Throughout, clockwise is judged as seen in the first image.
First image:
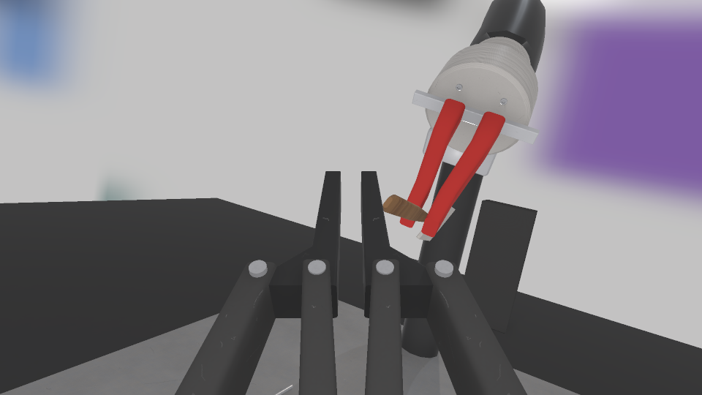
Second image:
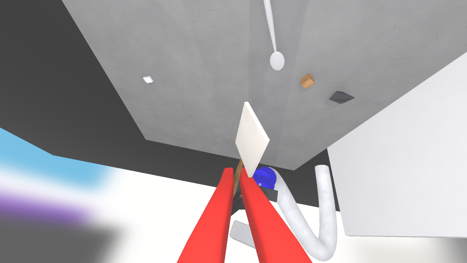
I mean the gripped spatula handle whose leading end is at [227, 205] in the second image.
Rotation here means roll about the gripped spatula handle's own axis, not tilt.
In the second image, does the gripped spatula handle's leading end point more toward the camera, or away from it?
away
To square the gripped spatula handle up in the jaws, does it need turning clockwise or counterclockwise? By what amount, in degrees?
counterclockwise, 16 deg
